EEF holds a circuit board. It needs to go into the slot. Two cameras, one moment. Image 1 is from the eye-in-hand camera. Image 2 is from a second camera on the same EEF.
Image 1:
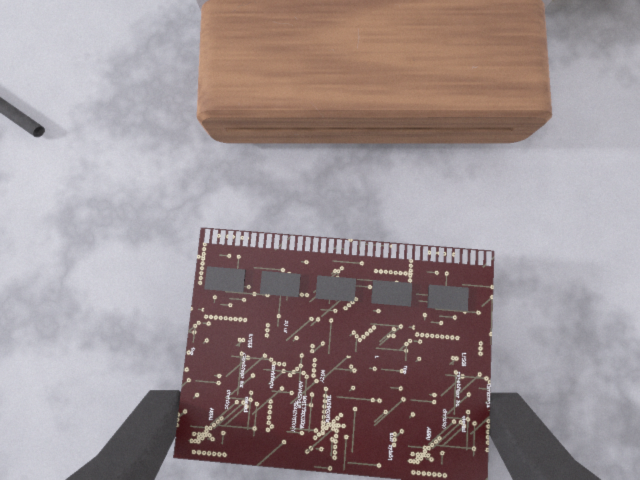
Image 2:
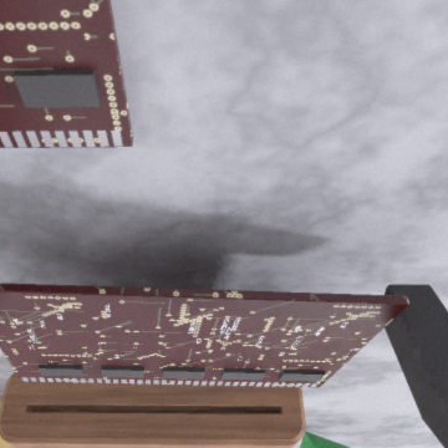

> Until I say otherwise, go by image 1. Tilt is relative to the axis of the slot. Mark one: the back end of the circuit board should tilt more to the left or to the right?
right
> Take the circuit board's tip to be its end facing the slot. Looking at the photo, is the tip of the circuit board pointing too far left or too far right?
It's pointing too far right.
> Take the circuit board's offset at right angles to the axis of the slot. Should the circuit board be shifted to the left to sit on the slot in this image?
No
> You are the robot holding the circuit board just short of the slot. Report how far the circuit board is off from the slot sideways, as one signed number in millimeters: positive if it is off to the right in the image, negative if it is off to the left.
-6 mm
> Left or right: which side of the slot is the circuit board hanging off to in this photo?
left
